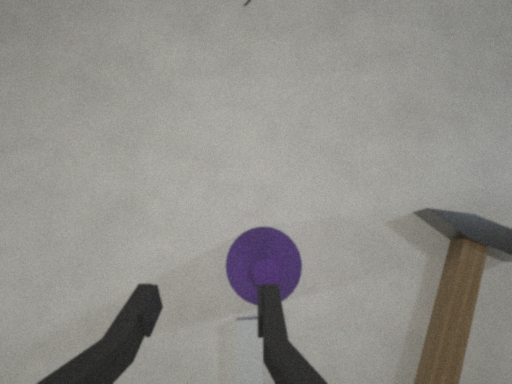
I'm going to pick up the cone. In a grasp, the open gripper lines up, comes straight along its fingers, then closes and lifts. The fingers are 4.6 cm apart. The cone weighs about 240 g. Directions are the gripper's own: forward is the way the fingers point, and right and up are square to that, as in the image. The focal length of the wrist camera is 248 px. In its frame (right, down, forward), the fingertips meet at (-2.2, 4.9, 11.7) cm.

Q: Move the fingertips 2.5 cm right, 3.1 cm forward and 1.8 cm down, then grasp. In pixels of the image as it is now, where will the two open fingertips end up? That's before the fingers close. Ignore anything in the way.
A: (224, 277) and (299, 277)

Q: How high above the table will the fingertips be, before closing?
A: 10.6 cm

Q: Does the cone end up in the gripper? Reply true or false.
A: true

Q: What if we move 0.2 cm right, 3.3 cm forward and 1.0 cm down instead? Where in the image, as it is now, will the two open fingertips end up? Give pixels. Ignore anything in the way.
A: (186, 263) and (261, 263)

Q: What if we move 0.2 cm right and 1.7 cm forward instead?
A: (176, 270) and (262, 270)
